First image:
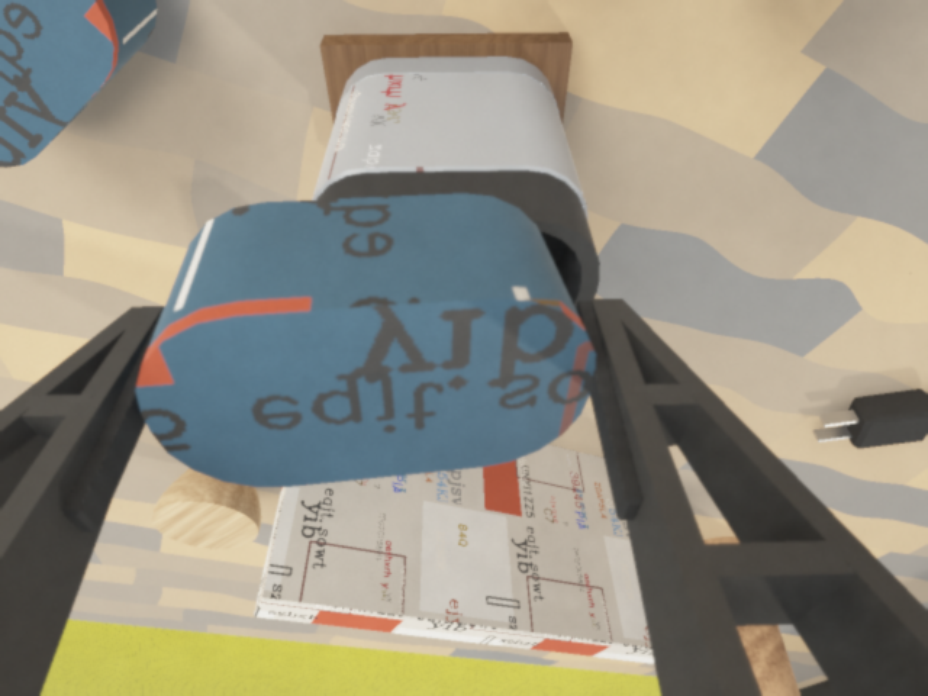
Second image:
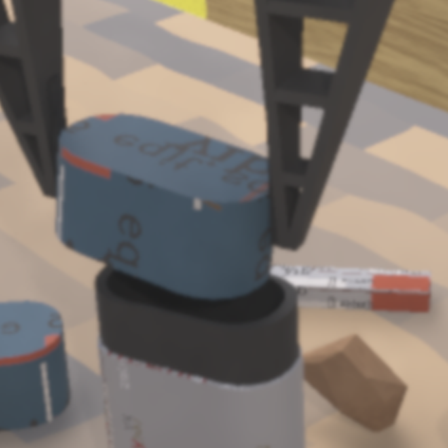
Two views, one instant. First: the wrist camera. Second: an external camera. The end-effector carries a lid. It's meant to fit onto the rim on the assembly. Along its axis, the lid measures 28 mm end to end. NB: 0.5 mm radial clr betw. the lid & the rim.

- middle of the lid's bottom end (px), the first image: [374, 286]
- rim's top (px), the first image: [449, 288]
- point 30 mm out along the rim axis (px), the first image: [450, 414]
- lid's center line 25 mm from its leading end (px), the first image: [379, 388]
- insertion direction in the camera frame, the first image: [-0.02, -0.72, 0.69]
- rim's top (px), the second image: [194, 287]
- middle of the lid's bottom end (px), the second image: [162, 248]
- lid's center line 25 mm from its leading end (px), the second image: [169, 165]
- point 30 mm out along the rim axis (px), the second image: [188, 186]
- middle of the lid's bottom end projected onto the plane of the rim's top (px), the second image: [163, 268]
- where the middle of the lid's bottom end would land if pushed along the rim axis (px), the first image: [377, 265]

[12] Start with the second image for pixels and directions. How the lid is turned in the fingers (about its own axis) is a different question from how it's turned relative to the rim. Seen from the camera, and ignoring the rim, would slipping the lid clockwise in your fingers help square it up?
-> No

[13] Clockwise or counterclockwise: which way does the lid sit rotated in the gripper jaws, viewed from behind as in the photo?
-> Clockwise

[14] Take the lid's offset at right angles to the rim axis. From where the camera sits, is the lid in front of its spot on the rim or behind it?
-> behind

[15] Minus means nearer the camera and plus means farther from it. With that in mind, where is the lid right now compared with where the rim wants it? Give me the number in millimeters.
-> +11.7 mm

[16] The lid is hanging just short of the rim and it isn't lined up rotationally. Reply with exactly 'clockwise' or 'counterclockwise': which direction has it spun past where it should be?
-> clockwise

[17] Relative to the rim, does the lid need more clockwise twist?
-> No.

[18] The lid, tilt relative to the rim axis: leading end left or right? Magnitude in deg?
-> left, 8 degrees

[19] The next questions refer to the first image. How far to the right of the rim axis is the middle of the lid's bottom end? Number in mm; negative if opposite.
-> -13.6

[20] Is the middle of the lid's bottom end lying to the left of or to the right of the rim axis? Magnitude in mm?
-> left, 13.6 mm

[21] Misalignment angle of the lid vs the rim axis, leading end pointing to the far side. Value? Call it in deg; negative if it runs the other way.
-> 5

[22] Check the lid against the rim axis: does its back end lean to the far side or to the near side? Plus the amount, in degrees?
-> near side, 5 degrees
